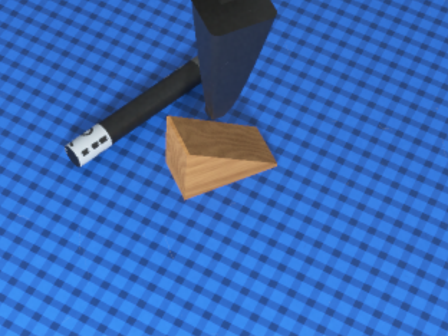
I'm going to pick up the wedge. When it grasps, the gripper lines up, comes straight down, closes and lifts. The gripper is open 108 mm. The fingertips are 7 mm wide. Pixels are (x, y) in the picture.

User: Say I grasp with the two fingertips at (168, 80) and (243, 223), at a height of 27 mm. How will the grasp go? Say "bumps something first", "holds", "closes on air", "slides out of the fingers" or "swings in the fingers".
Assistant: holds
